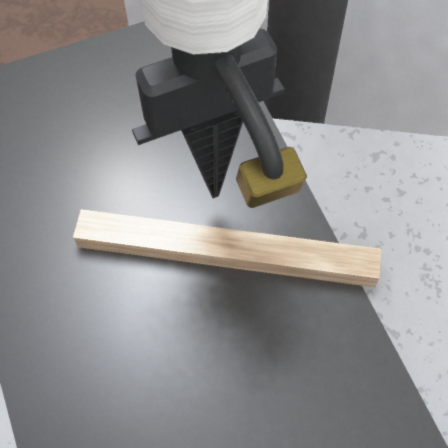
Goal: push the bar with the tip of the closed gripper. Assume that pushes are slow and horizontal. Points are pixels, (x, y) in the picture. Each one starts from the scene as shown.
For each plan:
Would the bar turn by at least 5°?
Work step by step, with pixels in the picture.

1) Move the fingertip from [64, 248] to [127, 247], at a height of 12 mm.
Center of mass: [226, 247]
Looking along the push, its line passes 1 mm left of the center of mass.
That leaves almost no lever to turn it.
Answer: No.

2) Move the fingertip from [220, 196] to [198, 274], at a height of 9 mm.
Center of mass: [226, 247]
Looking along the push, its line passes 18 mm right of the center of mass.
Pushing on the right turns it counterclockwise.
Answer: Yes.

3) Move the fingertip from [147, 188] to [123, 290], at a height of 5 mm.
Center of mass: [226, 247]
Looking along the push, its line passes 82 mm right of the center of mass.
Pushing on the right turns it counterclockwise.
Answer: Yes.

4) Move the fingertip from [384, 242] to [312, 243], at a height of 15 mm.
Center of mass: [226, 247]
The line of the push goes through the center of mass.
That leaves almost no lever to turn it.
Answer: No.

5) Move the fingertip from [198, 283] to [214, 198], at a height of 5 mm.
Center of mass: [226, 247]
Looking along the push, its line passes 19 mm left of the center of mass.
Pushing on the left turns it clockwise.
Answer: Yes.
